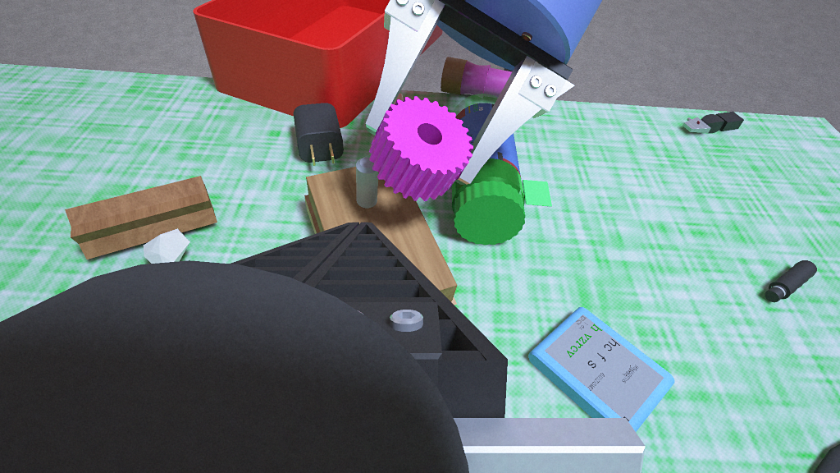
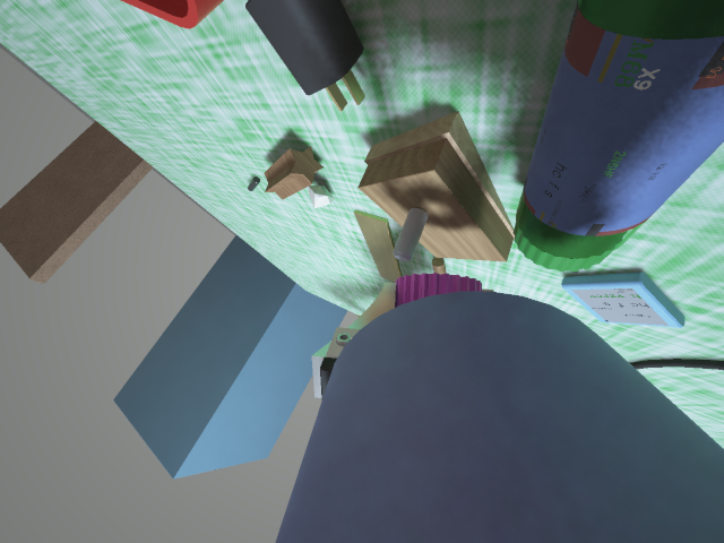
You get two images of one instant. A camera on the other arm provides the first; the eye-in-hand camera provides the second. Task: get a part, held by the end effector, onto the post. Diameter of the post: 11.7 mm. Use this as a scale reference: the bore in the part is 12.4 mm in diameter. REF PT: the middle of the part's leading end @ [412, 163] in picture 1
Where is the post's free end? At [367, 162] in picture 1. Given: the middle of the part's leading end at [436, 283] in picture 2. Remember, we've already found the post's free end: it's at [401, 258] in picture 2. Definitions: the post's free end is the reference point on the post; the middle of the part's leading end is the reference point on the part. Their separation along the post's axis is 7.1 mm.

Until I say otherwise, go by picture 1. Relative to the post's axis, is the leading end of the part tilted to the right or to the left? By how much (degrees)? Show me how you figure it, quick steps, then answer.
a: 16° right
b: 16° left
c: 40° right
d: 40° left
Leading end at [412, 163]
20 mm back along its center line: [427, 137]
If it were straight, that would be at [416, 132]
The difference has a component of 11.9 px to the right
At about 2.16 px/mm, that's 11.9 / 2.16 = 5.5 mm
Its back end leans asin(5.5 / 20) = 16° that way, so its leading end points to the left
Final answer: b
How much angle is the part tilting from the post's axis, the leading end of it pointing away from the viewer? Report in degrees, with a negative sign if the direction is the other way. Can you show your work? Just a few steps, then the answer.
Leading end at [412, 163]
20 mm back along its center line: [427, 137]
If it were straight, that would be at [416, 132]
The difference has a component of 2.8 px toward the viewer
At about 1.47 px/mm, that's 2.8 / 1.47 = 1.9 mm
Its back end leans asin(1.9 / 20) = 5° that way, so its leading end points away from the viewer
Final answer: +5
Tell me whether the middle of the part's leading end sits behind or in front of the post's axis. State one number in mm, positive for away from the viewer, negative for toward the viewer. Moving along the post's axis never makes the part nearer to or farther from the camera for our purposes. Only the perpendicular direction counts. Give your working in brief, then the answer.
Picture 1: leading end at [412, 163], post at [367, 162]
Picture 2: leading end at [436, 283], post at [401, 258]
Let g be the gap along the axis, d the offset away from picture 1's camera, and s the offset to the right in picture 1
s ≈ 22.5 mm
In picture 1 it looks 0.4 mm out along the axis: 0.7 g + 0.71 d - 0.05 s = 0.4
In picture 2 it looks 5.6 mm out along the axis: 0.96 g - 0.27 d - 0.11 s = 5.6
Solving: g = 7.1 mm, d = -4.8 mm
Final answer: -4.8
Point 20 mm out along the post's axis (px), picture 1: [367, 132]
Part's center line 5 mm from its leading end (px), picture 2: [436, 292]
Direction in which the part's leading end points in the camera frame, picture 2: [0.09, -0.97, 0.24]
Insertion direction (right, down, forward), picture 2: [0.38, -0.90, 0.20]
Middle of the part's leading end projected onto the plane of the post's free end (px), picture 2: [441, 271]
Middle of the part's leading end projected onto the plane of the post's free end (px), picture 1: [411, 173]
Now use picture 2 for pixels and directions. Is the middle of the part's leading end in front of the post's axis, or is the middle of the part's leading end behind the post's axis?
In front
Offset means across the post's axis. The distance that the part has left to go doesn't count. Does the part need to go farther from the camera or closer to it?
Farther from the camera, by 2.2 mm.
